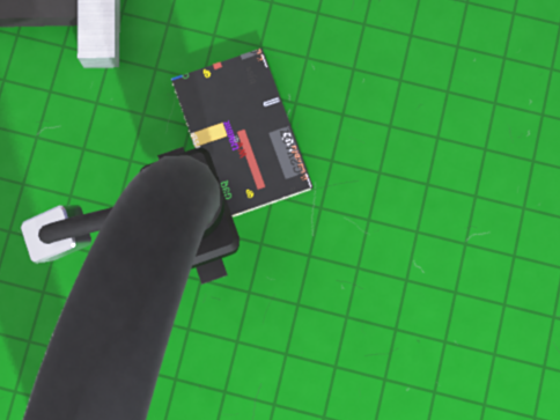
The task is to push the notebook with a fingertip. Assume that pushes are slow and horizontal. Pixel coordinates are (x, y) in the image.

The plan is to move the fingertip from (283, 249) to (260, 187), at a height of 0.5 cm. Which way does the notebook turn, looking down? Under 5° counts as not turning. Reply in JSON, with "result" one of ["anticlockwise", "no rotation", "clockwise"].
{"result": "no rotation"}
